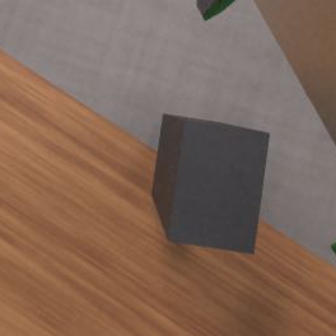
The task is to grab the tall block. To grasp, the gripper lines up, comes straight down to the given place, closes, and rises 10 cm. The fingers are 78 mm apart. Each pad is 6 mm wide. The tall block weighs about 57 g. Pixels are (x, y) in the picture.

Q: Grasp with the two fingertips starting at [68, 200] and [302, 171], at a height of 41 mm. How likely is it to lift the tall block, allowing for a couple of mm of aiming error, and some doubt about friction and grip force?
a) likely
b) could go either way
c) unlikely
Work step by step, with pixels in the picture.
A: Way in: clear.
The fingers overlap it by 45 mm from their tips.
Width at the pads: 24 mm
Once gripped, the pads press on it about 10° from head-on.
Weight: about 57 g
Center of mass: [199, 169], 5 mm horizontally from the middle of where it's gripped
The pads can hold that.
Answer: a
